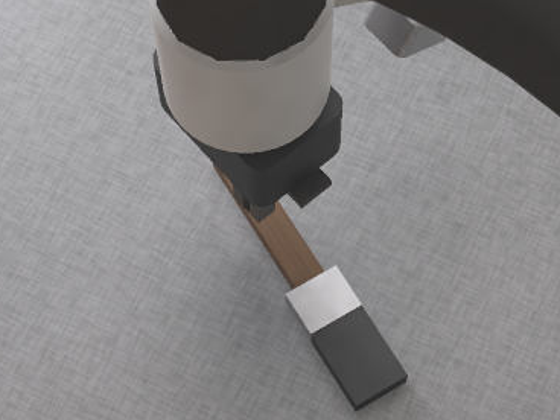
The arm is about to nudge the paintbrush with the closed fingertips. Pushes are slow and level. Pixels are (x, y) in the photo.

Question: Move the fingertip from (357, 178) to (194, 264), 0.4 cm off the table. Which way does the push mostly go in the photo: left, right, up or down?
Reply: left

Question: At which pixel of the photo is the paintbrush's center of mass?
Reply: (308, 280)

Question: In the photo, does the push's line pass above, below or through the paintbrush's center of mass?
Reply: Above it

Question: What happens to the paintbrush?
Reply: It slides, and turns counterclockwise by about 40° (seen from above).
